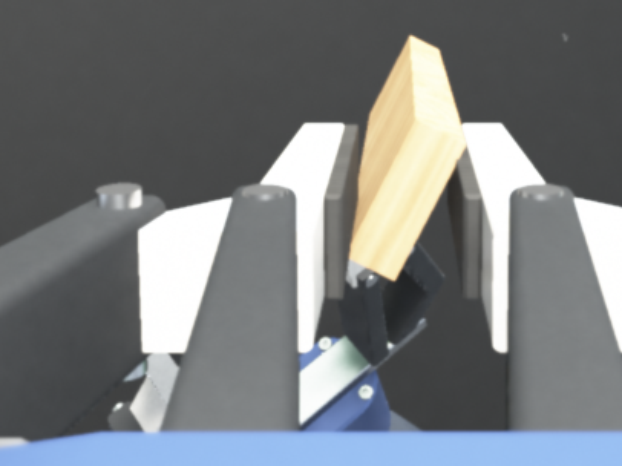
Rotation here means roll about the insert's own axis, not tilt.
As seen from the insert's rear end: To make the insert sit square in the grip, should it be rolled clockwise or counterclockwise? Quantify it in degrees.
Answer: Counterclockwise, 27 degrees
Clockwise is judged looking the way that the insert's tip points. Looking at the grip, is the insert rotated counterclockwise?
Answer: No
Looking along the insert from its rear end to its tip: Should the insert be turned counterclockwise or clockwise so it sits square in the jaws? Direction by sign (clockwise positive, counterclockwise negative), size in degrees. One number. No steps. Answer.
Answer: -27
